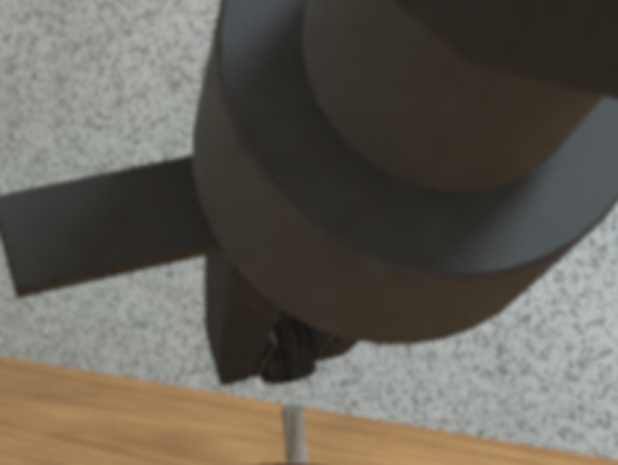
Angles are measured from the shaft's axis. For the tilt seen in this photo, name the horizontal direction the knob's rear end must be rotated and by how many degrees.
Right, 5°

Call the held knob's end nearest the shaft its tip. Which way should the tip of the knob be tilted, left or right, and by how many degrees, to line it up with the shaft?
Left, 5 degrees
